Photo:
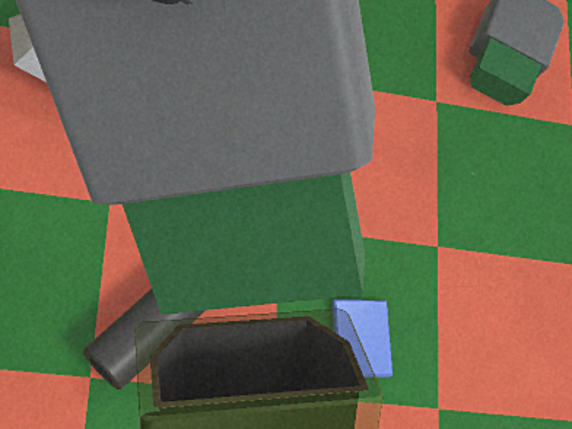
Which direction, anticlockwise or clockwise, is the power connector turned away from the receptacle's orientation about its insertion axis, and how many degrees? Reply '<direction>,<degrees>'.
clockwise,17
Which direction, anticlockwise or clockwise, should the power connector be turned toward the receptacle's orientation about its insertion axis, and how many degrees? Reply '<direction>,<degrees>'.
anticlockwise,17
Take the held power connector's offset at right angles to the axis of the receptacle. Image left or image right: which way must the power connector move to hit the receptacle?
Image left
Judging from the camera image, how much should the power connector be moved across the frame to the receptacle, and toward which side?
1.2 mm toward the left
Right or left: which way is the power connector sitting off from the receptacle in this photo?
right
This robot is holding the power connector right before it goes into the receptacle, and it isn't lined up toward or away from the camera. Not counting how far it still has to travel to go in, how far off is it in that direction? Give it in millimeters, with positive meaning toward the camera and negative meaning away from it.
-0.8 mm
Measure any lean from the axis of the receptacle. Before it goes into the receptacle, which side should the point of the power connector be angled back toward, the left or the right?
It should be angled back toward the left.
